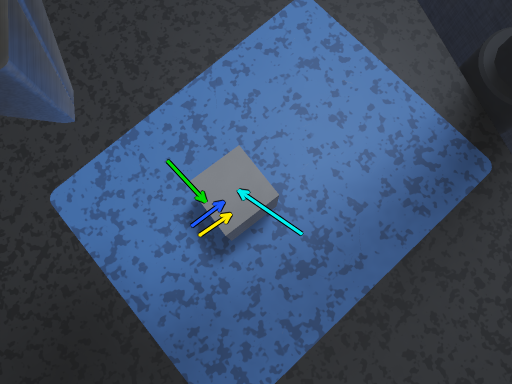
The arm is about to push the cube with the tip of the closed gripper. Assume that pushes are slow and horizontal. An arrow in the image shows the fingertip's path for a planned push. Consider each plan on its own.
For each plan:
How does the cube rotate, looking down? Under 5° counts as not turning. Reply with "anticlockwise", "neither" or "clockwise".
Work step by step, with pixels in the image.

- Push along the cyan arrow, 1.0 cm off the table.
Center of mass: (235, 195)
Path: (301, 233) to (239, 191)
Looking along the push, its line passes 0.8 cm right of the center of mass.
Pushing on the right turns it counterclockwise.
Answer: anticlockwise

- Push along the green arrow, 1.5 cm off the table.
Center of mass: (235, 195)
Path: (168, 161) to (204, 200)
Looking along the push, its line passes 2.2 cm right of the center of mass.
Pushing on the right turns it counterclockwise.
Answer: anticlockwise
